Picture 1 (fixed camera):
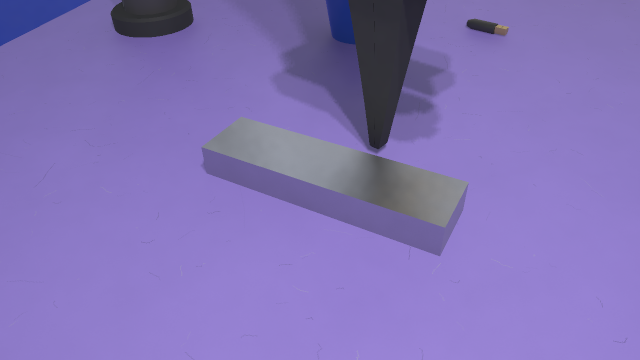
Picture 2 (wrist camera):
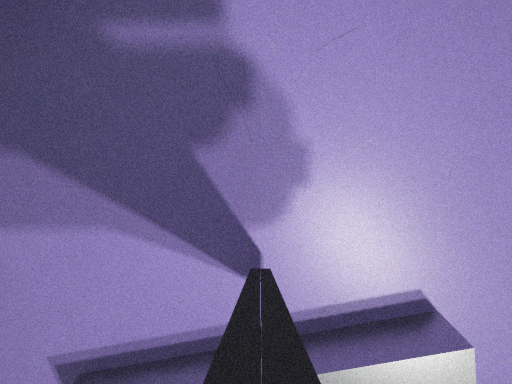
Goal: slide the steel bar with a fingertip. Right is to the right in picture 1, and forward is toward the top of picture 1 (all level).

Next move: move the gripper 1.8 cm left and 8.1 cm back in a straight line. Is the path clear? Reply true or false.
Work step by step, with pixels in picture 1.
Path of the gripper's tip: [378, 145] to [361, 221]
Height above the table: 0.6 cm to 0.6 cm
After 2.8 cm, a finger hits the steel bar at [376, 155].
Answer: false
